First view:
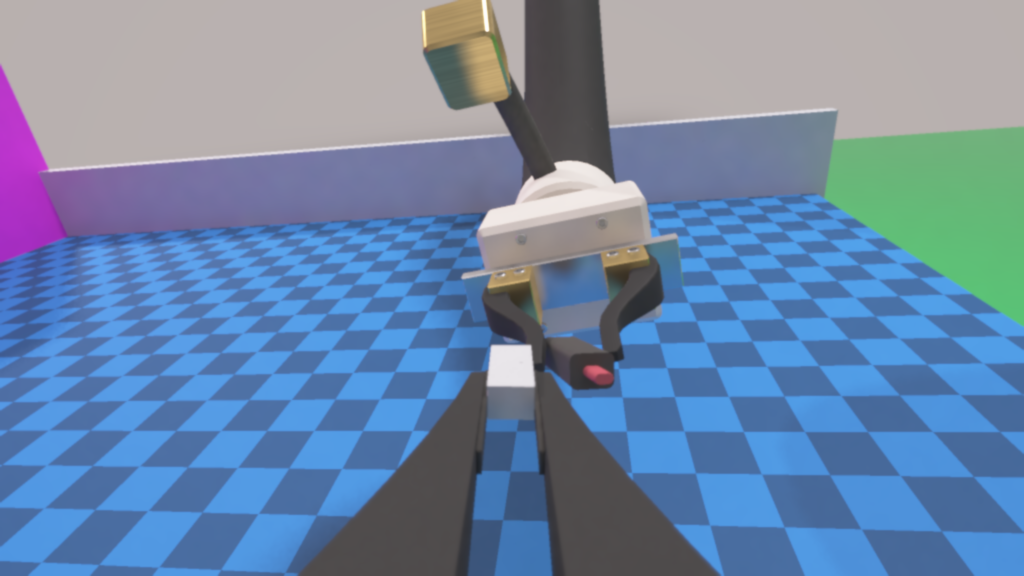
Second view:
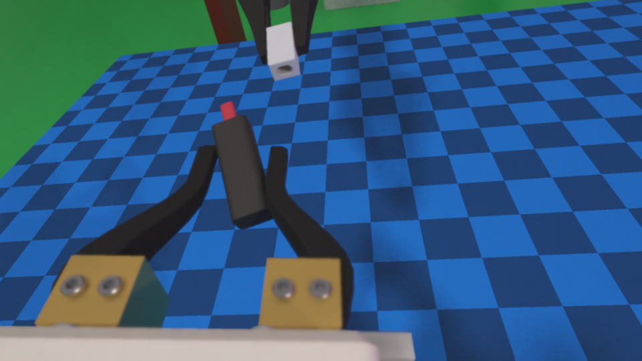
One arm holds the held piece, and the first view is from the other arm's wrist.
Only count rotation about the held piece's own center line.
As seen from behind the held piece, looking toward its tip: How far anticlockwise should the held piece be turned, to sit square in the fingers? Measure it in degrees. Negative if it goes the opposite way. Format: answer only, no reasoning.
-10
